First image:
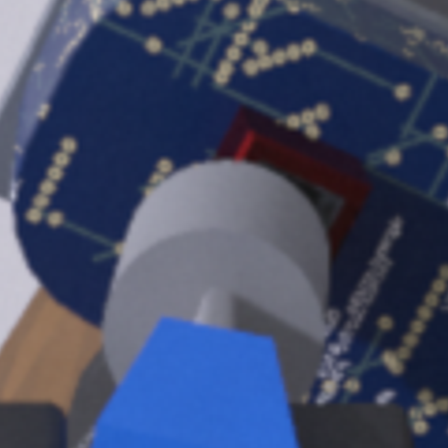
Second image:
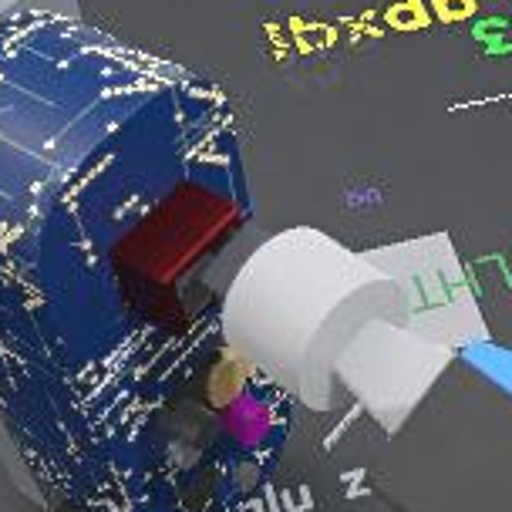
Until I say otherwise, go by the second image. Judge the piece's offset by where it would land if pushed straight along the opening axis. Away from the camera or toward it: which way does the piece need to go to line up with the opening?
away
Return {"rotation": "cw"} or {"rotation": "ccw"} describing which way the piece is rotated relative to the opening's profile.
{"rotation": "ccw"}
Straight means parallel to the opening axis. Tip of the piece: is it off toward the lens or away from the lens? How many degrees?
Away from the lens, 9°
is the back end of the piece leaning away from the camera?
no
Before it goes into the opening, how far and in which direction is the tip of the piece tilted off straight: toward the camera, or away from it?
9° away from the camera
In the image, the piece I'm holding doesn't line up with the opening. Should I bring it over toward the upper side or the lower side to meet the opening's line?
lower
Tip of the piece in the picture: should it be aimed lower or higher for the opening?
lower
